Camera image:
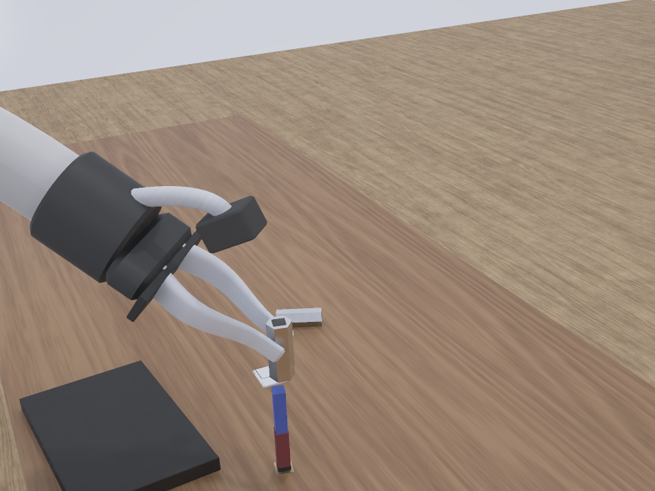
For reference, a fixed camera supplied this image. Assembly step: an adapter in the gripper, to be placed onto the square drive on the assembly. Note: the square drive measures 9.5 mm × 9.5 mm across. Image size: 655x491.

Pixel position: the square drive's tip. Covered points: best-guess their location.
(278, 389)

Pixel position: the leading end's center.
(282, 375)

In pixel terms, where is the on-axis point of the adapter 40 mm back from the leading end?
(279, 330)

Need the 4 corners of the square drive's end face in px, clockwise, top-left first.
(271, 386), (283, 384), (285, 392), (273, 394)

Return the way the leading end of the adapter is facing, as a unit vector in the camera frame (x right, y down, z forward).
[0.03, 0.88, 0.47]

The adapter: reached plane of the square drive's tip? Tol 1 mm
no

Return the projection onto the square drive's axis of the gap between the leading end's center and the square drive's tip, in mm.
12.9 mm

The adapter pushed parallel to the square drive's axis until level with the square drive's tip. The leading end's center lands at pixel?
(283, 388)

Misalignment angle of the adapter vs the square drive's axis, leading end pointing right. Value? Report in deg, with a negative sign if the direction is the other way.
0

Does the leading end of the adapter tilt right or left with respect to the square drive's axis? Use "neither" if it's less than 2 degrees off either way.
neither

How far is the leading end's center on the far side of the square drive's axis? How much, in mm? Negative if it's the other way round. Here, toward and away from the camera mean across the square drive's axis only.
0.7

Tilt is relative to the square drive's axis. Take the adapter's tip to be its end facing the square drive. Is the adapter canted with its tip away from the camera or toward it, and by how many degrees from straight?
Tip toward the camera, 4°

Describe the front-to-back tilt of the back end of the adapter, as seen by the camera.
Leaning away from the camera
